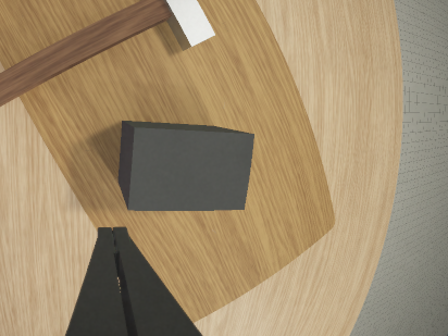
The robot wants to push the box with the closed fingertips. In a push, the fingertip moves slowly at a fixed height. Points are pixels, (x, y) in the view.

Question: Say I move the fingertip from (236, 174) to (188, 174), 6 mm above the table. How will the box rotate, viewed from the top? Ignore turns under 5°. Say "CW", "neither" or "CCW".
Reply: CW
